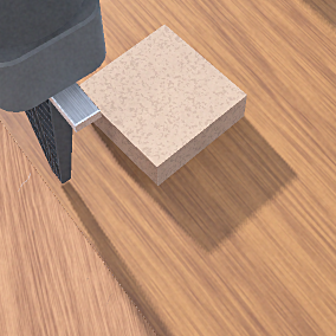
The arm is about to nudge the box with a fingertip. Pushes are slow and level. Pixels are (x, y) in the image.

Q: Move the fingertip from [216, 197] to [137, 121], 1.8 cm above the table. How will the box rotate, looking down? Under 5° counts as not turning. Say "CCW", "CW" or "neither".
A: CW
